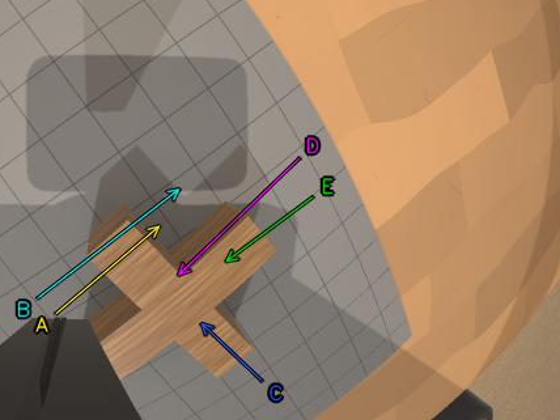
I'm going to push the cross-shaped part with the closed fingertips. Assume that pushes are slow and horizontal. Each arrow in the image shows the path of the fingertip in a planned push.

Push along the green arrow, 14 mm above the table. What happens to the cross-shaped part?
It slides along with almost no turn.
